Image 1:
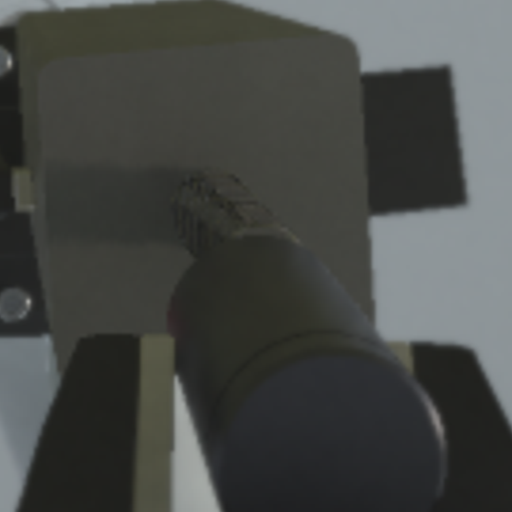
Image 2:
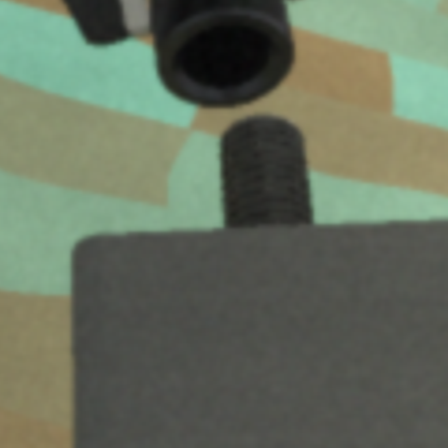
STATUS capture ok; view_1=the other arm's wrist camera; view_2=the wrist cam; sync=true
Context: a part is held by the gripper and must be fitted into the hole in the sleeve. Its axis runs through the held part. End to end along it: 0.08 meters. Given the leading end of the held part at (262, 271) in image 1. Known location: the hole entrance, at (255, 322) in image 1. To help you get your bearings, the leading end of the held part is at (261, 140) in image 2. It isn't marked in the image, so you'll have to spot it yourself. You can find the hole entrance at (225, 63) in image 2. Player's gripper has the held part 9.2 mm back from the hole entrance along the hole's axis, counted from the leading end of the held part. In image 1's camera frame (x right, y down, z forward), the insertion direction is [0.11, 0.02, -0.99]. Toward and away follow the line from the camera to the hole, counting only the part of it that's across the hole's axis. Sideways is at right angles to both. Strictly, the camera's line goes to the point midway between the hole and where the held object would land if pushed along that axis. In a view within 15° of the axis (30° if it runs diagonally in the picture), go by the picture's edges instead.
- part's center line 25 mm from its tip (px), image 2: (282, 377)
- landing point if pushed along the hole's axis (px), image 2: (248, 69)
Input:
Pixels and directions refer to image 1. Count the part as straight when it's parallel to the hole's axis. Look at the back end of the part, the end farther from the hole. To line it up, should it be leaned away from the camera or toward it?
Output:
Away
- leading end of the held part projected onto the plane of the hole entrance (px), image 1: (283, 305)
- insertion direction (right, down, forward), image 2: [-0.07, -0.75, 0.66]
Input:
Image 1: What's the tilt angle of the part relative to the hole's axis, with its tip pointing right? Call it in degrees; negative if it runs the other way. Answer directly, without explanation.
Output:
2.8
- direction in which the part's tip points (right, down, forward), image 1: [0.17, 0.03, -0.99]
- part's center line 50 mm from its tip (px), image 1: (163, 151)
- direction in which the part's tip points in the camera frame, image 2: [-0.01, -0.76, 0.65]
